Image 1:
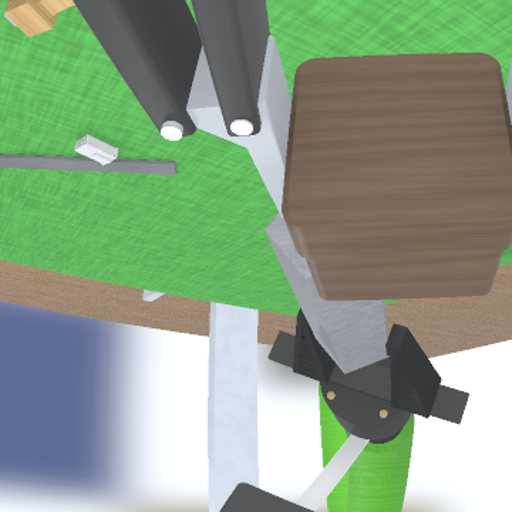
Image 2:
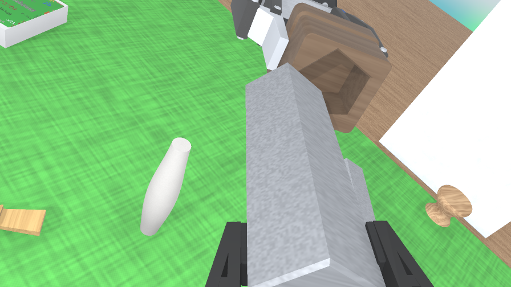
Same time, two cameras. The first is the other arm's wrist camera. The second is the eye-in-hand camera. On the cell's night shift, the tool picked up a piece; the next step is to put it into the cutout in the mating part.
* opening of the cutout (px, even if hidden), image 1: [402, 225]
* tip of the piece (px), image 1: [323, 222]
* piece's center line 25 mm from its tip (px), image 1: [333, 257]
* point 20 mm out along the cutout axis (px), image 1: [403, 256]
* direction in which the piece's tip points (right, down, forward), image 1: [-0.03, -0.51, -0.86]
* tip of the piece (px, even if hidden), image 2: [281, 97]
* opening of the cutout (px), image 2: [330, 87]
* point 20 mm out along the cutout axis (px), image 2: [337, 107]
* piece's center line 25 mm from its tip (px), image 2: [286, 125]
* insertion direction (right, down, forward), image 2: [-0.02, -0.59, 0.81]
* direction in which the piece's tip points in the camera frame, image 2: [-0.03, -0.59, 0.81]
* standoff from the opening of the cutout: 11.9 mm
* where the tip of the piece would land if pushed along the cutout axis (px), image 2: [280, 86]
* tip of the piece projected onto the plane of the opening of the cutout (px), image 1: [318, 203]
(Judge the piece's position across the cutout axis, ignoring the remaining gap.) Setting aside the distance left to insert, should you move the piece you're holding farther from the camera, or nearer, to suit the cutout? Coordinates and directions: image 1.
Nearer
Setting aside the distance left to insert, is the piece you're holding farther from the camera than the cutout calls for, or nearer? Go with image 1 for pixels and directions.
Farther
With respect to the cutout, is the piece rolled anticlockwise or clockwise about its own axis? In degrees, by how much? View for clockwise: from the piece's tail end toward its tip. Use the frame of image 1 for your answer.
clockwise, 3°
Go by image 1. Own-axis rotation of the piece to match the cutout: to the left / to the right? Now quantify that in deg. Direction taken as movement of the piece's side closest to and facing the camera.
left, 3°
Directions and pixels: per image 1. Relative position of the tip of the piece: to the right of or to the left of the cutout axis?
left
